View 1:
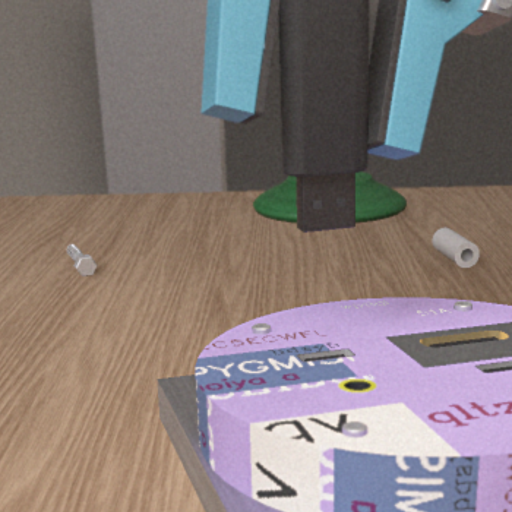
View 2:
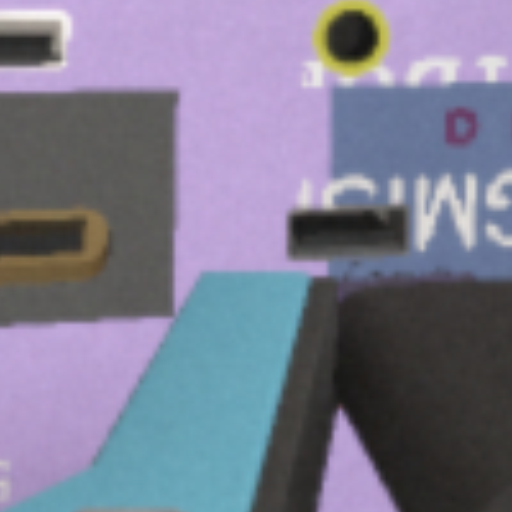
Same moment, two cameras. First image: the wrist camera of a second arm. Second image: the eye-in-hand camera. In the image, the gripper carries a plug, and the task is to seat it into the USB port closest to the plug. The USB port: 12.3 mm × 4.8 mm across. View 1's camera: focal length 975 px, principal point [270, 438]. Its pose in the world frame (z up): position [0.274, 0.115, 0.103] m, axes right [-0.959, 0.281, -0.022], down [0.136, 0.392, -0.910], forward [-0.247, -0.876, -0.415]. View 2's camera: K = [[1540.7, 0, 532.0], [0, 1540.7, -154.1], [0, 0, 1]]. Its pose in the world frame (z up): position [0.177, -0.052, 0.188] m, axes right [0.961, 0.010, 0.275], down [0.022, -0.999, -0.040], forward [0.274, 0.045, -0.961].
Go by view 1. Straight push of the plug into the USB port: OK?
Yes. It's lined up and straight, so guide it straight in.
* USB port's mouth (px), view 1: [326, 355]
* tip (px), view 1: [326, 228]
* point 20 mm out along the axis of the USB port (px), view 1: [326, 270]
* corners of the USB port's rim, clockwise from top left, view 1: [297, 355], [347, 349], [354, 355], [303, 361]
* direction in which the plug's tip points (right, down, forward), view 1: [0.03, 0.91, 0.42]
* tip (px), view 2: [403, 301]
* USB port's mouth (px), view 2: [348, 232]
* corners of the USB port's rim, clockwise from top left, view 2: [289, 211], [407, 206], [406, 252], [289, 258]
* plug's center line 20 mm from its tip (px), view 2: [460, 368]
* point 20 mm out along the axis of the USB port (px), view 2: [384, 276]
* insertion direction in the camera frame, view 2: [-0.28, 0.04, 0.96]
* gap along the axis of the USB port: 2.9 cm
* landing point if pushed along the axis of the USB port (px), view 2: [348, 233]
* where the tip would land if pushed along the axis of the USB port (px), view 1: [325, 355]
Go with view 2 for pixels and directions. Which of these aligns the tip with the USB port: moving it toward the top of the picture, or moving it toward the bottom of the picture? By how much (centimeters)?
0.0 cm
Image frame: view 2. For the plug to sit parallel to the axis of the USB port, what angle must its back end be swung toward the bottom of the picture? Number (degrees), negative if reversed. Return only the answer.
0
